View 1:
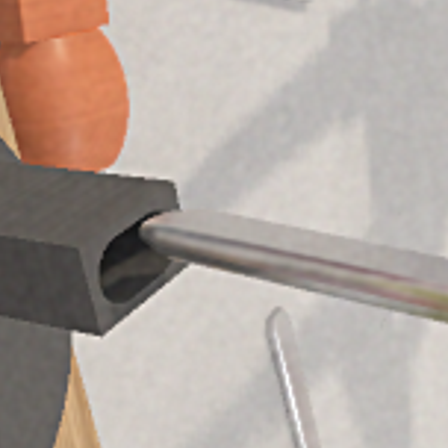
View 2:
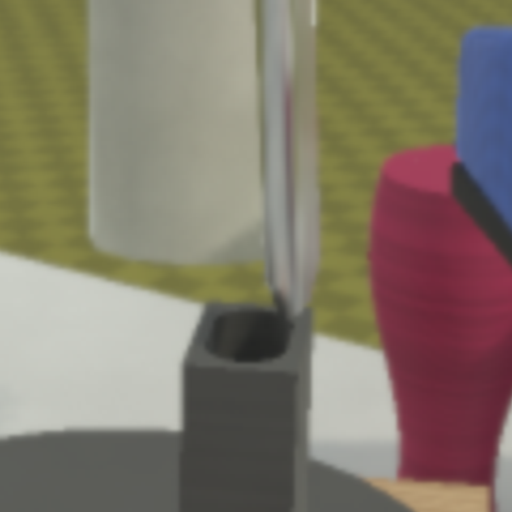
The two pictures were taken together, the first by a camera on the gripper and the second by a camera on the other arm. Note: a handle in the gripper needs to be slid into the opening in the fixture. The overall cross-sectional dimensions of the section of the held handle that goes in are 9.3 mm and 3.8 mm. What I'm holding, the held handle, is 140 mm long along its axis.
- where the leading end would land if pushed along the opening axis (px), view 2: (293, 338)

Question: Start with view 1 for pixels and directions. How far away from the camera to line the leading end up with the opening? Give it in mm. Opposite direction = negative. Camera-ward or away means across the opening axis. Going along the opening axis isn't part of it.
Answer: 2.3

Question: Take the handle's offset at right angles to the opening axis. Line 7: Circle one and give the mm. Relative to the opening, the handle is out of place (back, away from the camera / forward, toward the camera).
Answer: Forward, toward the camera, 2.3 mm
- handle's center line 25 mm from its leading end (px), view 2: (286, 48)
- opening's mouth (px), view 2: (249, 335)

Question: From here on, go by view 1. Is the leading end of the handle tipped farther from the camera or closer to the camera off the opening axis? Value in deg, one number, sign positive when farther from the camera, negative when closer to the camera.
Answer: -1

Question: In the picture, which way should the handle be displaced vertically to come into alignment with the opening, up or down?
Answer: Down

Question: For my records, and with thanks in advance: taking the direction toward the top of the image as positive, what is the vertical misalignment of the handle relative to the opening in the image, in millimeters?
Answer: +3.5 mm
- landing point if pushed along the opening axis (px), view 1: (131, 222)

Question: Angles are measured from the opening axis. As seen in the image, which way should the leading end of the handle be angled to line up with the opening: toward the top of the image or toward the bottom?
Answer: bottom

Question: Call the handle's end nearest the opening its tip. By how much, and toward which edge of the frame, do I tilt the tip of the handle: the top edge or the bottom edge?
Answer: 3° toward the bottom edge
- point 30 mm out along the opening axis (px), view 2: (256, 31)
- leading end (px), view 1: (156, 226)
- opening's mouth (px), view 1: (139, 256)

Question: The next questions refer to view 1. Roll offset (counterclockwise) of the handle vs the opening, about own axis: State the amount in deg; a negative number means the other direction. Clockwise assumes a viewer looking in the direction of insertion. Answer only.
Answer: -10

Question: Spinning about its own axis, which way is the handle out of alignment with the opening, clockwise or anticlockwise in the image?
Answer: It's out clockwise.
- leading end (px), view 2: (294, 305)
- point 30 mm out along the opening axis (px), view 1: (377, 294)
